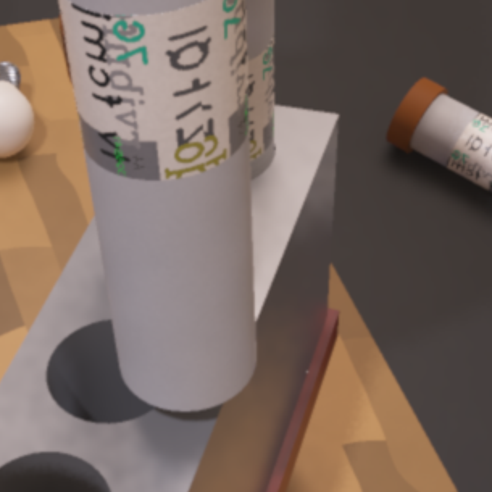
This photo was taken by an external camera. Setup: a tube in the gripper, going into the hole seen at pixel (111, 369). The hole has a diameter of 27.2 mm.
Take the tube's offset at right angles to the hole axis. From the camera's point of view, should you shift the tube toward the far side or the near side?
The far side
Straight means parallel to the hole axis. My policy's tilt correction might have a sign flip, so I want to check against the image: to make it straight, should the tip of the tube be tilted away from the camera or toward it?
The tip should be tilted away from the camera.
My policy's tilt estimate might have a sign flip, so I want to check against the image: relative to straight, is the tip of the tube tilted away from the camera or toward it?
The tip is tilted toward the camera.
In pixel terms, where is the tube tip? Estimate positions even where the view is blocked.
[187, 361]
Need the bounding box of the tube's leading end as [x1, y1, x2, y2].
[127, 317, 249, 408]
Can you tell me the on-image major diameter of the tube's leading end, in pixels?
123
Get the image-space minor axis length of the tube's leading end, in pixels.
91
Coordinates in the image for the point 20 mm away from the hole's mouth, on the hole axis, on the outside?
[99, 304]
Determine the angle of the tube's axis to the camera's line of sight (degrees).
42
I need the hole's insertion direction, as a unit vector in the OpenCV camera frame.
[0.13, 0.67, 0.73]
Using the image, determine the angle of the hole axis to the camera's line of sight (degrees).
39
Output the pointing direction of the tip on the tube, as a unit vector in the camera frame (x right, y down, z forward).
[0.14, 0.71, 0.69]
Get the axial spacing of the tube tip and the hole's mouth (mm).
8
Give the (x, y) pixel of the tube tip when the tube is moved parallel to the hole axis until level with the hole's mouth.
[189, 385]
